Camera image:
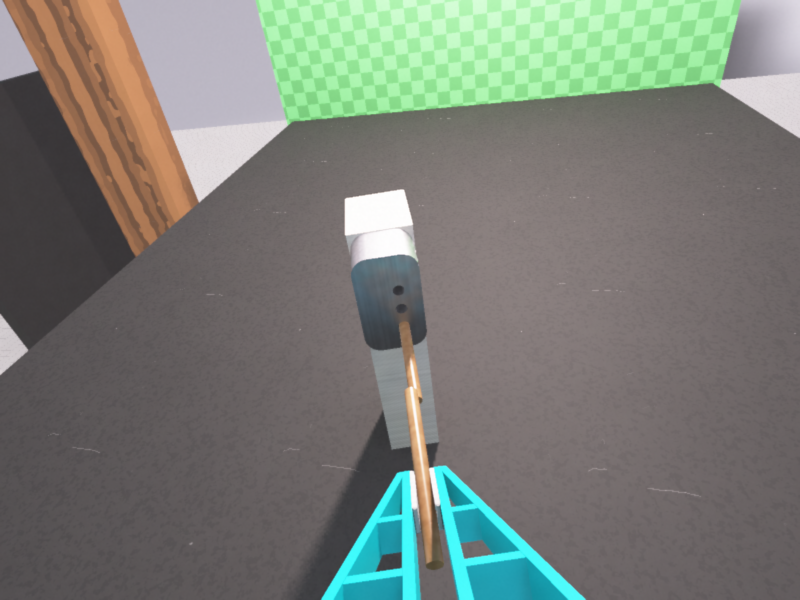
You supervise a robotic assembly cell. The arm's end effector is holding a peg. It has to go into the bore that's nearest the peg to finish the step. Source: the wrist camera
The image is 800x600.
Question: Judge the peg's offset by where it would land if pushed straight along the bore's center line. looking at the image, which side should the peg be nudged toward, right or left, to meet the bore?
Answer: right
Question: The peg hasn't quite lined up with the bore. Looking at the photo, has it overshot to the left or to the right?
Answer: It has overshot to the left.
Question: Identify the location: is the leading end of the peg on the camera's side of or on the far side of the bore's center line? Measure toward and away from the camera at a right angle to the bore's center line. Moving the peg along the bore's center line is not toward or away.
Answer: far side
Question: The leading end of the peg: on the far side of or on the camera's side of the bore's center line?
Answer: far side
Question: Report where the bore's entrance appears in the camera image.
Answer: (401, 308)
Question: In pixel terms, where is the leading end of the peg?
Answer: (410, 391)
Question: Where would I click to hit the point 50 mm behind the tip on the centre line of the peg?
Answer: (432, 544)
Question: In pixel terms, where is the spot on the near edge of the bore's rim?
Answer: (400, 304)
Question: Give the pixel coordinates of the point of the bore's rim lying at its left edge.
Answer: (395, 309)
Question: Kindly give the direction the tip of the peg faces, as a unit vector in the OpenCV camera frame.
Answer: [-0.08, -0.57, 0.82]
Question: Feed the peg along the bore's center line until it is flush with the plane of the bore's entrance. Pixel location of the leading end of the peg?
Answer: (398, 313)
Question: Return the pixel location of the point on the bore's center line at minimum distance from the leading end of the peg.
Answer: (414, 386)
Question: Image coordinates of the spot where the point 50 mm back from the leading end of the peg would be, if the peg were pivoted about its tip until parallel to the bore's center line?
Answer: (434, 544)
